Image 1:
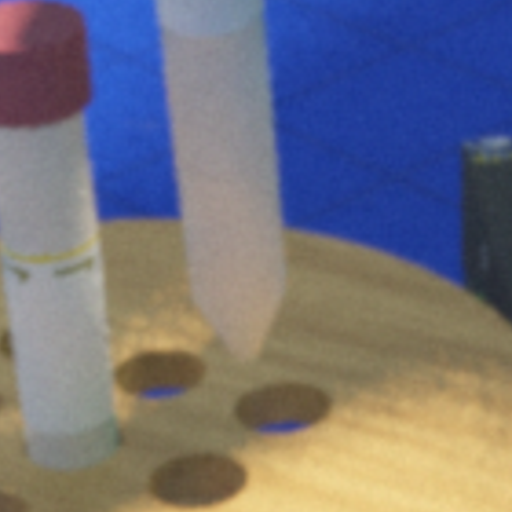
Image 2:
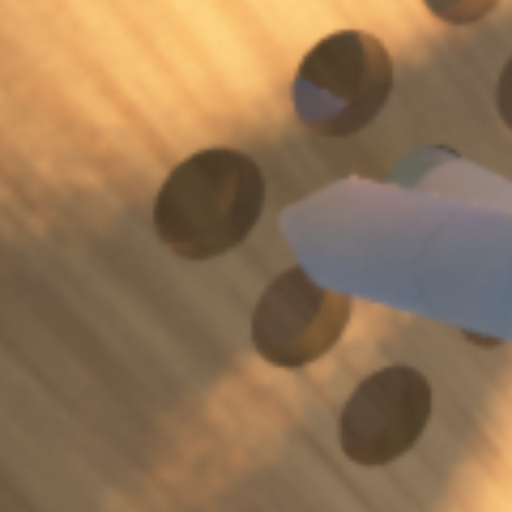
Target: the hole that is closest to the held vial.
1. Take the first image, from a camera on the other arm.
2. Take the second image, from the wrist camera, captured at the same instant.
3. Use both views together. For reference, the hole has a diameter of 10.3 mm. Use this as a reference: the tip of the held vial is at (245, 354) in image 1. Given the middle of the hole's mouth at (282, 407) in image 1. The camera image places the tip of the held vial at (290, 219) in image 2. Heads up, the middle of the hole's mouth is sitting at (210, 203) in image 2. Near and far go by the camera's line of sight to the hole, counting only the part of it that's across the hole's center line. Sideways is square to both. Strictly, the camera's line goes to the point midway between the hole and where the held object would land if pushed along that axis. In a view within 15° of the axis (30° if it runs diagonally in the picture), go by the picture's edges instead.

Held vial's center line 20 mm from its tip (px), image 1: (229, 193)
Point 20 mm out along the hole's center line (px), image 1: (272, 234)
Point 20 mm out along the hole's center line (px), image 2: (325, 275)
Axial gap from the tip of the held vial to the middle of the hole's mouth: 7.4 mm
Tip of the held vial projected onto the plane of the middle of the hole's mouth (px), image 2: (249, 195)
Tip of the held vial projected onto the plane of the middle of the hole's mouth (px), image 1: (250, 416)
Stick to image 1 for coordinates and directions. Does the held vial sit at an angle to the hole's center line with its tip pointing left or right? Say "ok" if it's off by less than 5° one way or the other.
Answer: ok
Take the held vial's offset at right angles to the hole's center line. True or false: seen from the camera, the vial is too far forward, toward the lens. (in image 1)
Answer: True
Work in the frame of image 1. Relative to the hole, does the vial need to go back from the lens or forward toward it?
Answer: Back from the lens, 1.3 mm.
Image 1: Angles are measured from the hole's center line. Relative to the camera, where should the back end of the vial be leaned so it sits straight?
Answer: Away from the camera
